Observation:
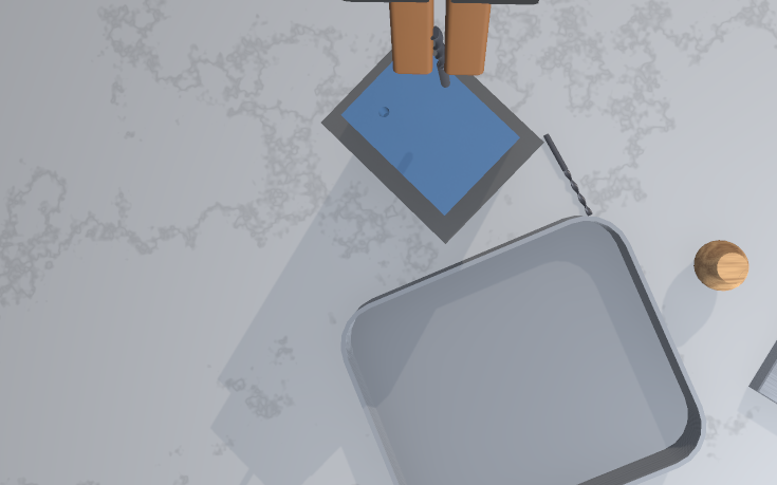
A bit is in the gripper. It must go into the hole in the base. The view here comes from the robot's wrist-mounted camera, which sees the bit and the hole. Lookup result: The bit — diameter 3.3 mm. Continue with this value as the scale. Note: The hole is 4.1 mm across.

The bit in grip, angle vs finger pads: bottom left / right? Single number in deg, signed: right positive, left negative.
4
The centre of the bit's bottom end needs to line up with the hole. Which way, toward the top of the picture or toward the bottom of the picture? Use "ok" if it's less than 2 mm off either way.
down
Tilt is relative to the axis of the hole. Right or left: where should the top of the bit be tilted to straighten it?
right
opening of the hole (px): (383, 112)
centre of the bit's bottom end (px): (445, 83)
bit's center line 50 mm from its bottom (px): (436, 34)
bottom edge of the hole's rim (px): (383, 117)
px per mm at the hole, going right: 2.6
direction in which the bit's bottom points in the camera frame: [0.09, 0.05, 1.00]
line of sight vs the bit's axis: 14°
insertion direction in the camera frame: [0.05, 0.04, 1.00]
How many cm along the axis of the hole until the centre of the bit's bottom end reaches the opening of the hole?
Hard to tell from nearly end-on: roughly 1.10 to 3.10 cm. A side view would help.
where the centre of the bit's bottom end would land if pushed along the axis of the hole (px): (445, 92)
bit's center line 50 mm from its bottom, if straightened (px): (443, 36)
